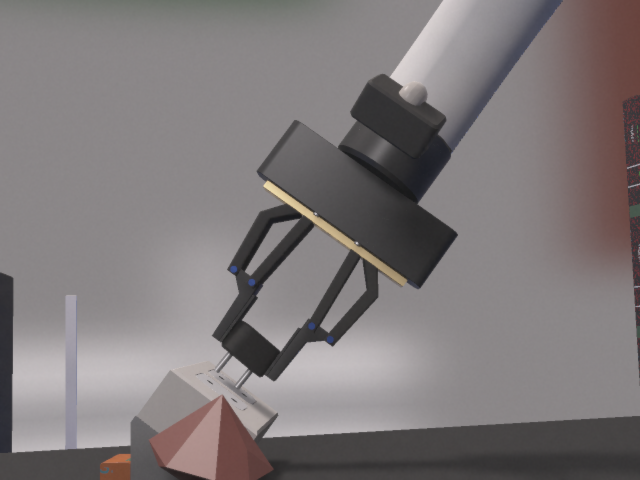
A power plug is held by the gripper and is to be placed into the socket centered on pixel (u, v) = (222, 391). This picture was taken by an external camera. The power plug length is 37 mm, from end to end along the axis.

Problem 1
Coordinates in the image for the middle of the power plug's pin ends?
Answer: [226, 379]
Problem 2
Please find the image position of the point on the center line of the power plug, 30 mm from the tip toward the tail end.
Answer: [254, 344]
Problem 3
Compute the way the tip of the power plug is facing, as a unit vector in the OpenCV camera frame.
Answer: [-0.62, 0.76, -0.20]
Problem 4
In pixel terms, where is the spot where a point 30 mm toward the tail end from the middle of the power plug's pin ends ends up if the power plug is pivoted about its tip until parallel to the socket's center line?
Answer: [252, 343]
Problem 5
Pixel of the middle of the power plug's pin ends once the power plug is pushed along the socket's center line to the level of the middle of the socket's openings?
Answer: [224, 381]
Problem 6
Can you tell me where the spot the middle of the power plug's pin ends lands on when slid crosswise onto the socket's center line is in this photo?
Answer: [223, 389]
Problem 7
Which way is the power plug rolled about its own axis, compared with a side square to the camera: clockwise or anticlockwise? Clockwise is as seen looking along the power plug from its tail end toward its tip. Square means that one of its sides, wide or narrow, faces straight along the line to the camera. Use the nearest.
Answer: Anticlockwise
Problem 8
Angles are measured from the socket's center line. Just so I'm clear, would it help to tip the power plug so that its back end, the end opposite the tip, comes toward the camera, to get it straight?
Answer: Yes
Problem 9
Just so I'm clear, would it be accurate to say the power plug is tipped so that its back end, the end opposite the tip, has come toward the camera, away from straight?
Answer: No
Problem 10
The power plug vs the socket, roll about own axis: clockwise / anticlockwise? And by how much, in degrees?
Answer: Anticlockwise, 29°
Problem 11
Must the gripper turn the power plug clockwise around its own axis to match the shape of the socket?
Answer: Yes
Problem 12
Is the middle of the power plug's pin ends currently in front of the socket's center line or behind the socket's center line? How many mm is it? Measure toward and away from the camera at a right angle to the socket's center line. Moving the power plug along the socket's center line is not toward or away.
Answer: Can't tell exactly from this view: somewhere between 24.0 mm behind and 38.0 mm behind. I'd look again from closer, or from another side.
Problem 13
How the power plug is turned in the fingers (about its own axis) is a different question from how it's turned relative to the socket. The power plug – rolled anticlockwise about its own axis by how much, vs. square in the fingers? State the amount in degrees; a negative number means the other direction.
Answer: 28
